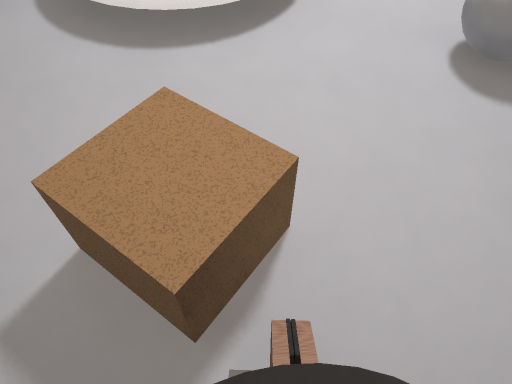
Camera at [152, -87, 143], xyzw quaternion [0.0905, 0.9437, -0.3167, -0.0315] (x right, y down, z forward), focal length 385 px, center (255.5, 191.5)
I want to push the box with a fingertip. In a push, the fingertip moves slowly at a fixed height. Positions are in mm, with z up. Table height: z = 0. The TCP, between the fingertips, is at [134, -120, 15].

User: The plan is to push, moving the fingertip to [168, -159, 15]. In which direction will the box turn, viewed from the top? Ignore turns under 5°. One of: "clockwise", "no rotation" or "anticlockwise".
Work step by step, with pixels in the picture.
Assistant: The push goes from [289, 341] to [174, 255].
In the picture, it goes mostly left.
The center of mass is at [178, 207]. Projected to the push's height, it's at [181, 218].
The push's line passes below the center of mass.
Pushing left, below the center of mass, turns it clockwise.
Answer: clockwise
